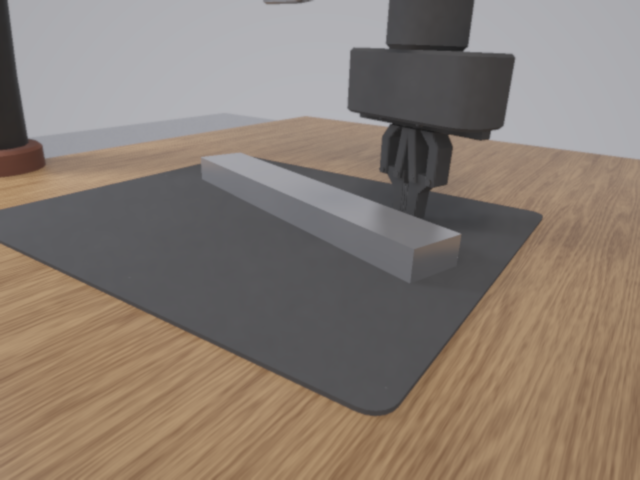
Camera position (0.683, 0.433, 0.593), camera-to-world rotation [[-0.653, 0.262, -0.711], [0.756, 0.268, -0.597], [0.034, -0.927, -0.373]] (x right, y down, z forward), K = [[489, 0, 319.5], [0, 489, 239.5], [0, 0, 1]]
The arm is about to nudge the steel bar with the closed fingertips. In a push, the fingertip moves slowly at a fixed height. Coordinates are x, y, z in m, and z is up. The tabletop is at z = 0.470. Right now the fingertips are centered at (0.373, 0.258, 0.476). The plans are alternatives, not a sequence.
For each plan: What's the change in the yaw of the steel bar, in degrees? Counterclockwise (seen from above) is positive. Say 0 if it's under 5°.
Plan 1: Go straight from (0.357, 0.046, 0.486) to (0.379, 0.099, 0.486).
0
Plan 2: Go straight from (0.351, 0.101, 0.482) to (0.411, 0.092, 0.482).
15
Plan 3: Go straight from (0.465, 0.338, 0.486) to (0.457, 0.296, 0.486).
0
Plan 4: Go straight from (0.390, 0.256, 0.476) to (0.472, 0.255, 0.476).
-28
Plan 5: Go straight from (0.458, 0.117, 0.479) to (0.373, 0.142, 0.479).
-25
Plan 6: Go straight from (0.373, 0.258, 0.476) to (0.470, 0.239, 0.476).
-29
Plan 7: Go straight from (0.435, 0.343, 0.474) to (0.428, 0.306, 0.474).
0
